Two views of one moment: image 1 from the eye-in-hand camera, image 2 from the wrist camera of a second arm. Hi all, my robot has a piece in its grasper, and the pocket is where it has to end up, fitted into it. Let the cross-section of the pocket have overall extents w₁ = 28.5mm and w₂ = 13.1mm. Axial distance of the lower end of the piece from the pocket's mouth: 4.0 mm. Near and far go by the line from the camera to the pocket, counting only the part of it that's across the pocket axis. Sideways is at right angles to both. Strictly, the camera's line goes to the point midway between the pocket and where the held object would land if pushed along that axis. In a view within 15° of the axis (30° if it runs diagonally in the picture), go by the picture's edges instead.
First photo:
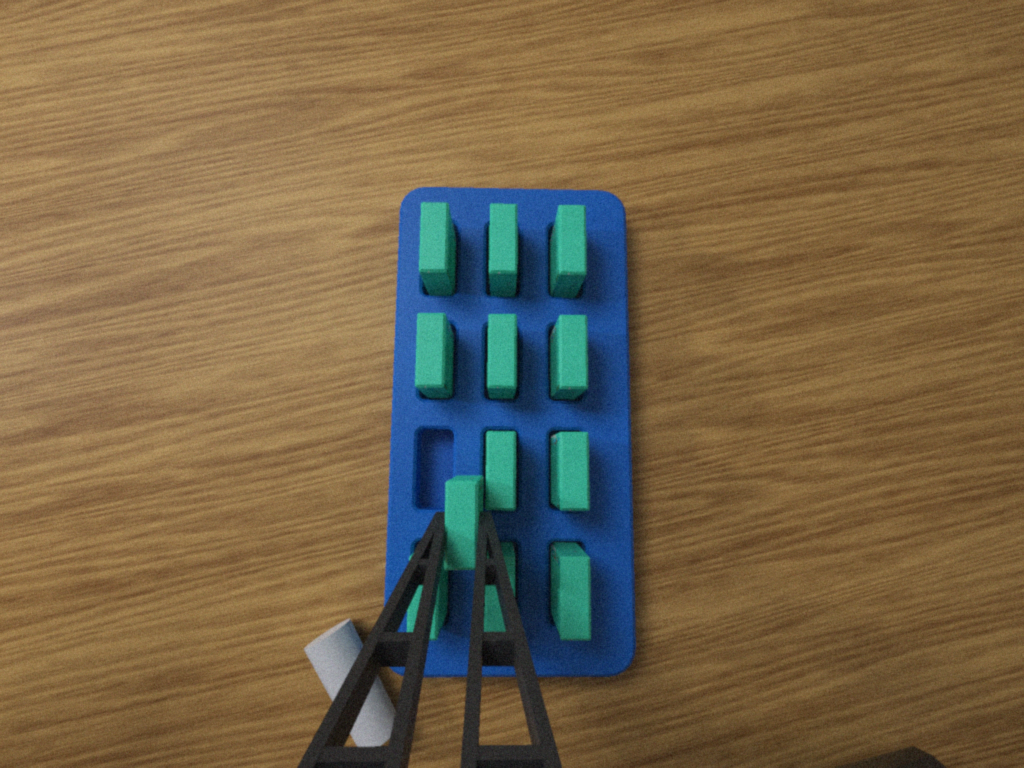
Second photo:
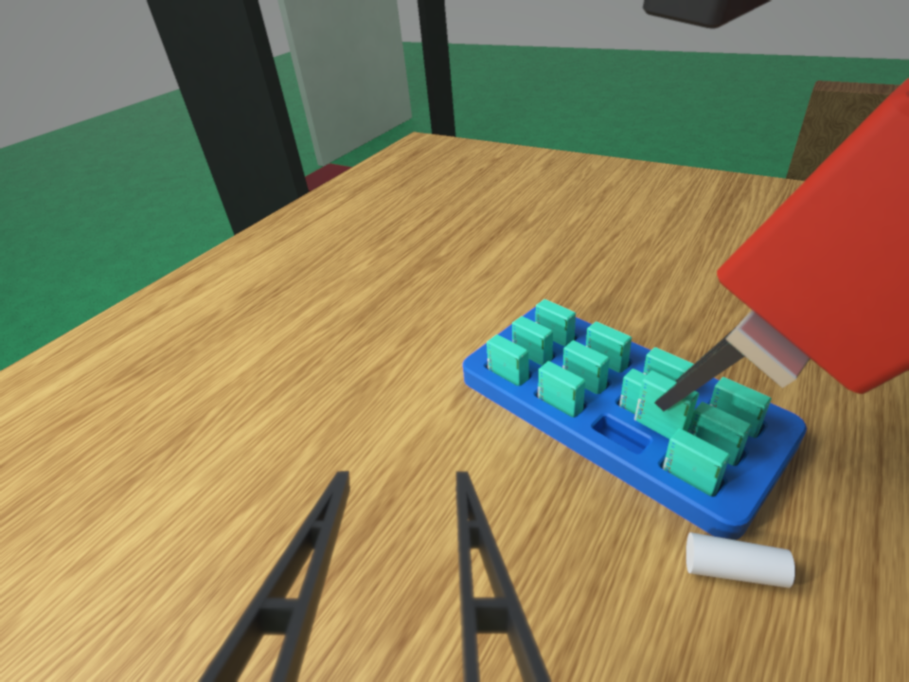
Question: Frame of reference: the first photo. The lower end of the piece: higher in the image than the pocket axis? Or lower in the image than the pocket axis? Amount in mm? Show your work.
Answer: Leading end at [469, 512], pocket at [434, 468]
Gap along the axis ≈ 4.0 mm
Pushed straight in, it lands at [470, 510]
Its miss has a component of 42.1 px toward the bottom of the picture
Scale that way ≈ 2.89 px/mm
Offset = 42.1 / 2.89 = 14.6 mm
So: 14.6 mm lower
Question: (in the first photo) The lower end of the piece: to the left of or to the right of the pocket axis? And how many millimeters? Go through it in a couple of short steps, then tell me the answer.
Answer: Leading end at [469, 512], pocket at [434, 468]
Gap along the axis ≈ 4.0 mm
Pushed straight in, it lands at [470, 510]
Its miss has a component of 36.3 px to the right
Scale that way ≈ 2.85 px/mm
Offset = 36.3 / 2.85 = 12.7 mm
So: 12.7 mm right
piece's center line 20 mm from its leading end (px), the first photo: [464, 520]
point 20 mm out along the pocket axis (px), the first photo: [426, 469]
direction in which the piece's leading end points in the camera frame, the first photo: [0.00, 0.11, 0.99]
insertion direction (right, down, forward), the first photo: [-0.02, 0.14, 0.99]
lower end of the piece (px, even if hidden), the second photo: [660, 426]
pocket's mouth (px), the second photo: [621, 432]
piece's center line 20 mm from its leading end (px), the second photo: [666, 400]
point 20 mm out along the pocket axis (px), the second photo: [625, 406]
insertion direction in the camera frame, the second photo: [0.08, 0.77, 0.63]
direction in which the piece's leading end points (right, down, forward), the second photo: [0.08, 0.75, 0.65]
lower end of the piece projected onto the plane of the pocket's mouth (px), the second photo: [658, 432]
